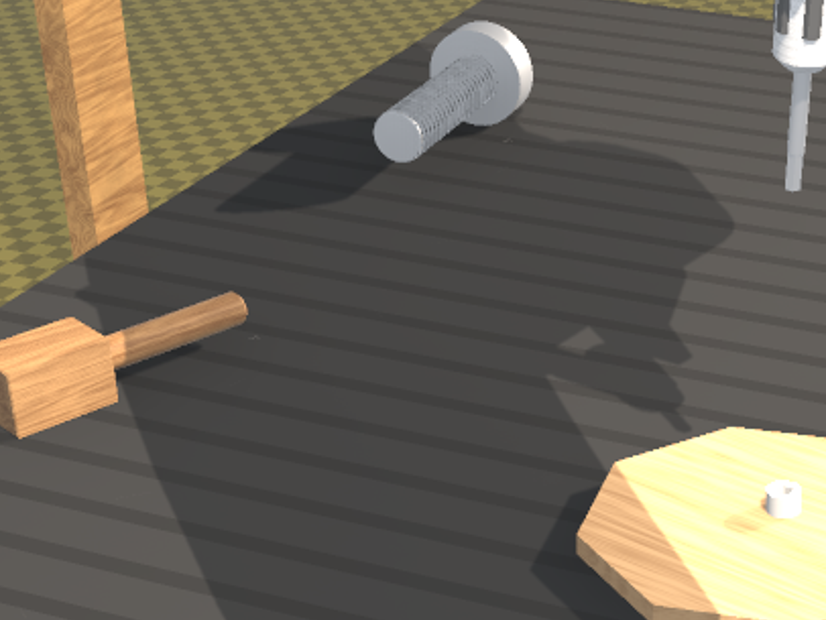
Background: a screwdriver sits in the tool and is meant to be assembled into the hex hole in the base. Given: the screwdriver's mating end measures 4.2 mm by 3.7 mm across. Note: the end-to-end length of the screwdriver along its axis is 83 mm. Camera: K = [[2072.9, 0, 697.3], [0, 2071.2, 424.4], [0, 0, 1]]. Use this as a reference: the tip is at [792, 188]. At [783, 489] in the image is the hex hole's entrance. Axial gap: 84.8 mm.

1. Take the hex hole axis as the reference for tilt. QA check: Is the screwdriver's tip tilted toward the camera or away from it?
The tip is tilted 5° away from the camera.
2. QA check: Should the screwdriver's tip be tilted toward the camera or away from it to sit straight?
The tip should be tilted 5° toward the camera.
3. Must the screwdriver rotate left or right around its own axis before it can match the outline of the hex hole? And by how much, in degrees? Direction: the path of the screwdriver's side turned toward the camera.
Unclear from this view: probably between 44° left and 11° right. A closer look or another angle would help.
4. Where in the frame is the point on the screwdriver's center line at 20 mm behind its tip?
[799, 113]
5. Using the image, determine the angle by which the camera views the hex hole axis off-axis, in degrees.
59
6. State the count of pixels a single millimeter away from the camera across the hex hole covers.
2.0
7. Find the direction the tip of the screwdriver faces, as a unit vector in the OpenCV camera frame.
[-0.05, 0.82, 0.56]
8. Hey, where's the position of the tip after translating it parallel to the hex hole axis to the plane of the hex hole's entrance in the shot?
[783, 489]
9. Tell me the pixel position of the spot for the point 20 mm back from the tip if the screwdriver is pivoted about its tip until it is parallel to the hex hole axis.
[794, 109]
